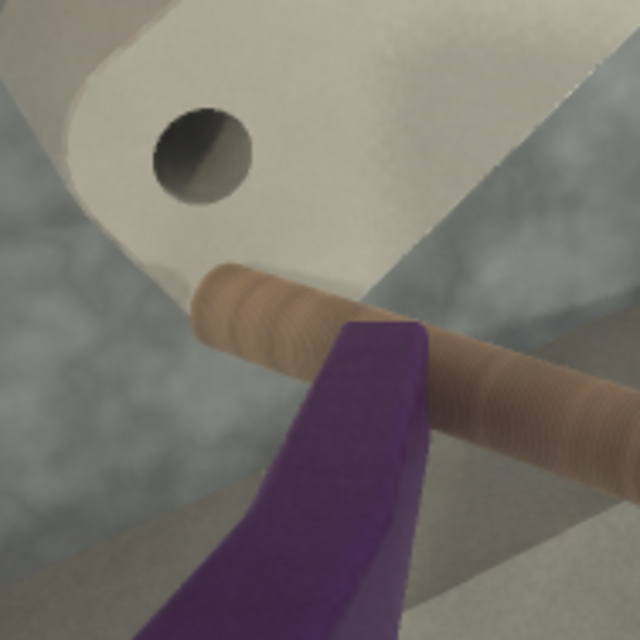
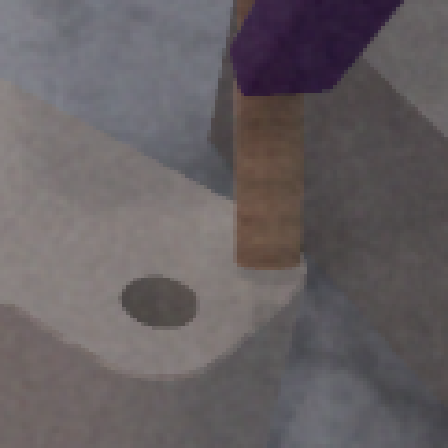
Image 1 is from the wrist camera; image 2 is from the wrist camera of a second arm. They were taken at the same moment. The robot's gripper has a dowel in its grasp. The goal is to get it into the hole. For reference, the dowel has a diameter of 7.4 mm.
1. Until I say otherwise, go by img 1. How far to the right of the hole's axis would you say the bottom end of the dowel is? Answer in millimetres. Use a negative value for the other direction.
0.1

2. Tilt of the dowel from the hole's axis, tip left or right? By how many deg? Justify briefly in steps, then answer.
Tip at [223, 304]
30 mm back along its center line: [494, 397]
If it were straight, that would be at [335, 453]
The difference has a component of 179.7 px right
At about 13.22 px/mm, that's 179.7 / 13.22 = 13.6 mm
Its back end leans asin(13.6 / 30) = 27° that way, so its tip points left
Answer: left, 27°

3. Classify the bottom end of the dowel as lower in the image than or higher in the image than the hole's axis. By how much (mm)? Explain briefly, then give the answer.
Tip at [223, 304], hole at [203, 157]
Gap along the axis ≈ 4.6 mm
Pushed straight in, it lands at [209, 286]
Its miss has a component of 130.0 px toward the bottom of the picture
Scale that way ≈ 10.74 px/mm
Offset = 130.0 / 10.74 = 12.1 mm
Answer: lower, 12.1 mm

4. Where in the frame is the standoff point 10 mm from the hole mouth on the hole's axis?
[233, 188]

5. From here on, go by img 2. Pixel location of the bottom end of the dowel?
[268, 261]

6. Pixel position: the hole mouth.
[159, 301]

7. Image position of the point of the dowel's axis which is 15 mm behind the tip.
[269, 130]

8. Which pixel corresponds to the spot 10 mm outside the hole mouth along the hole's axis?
[171, 234]

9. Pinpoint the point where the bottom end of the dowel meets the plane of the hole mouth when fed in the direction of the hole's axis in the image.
[261, 292]

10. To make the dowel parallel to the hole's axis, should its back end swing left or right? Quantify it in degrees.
right, 10°
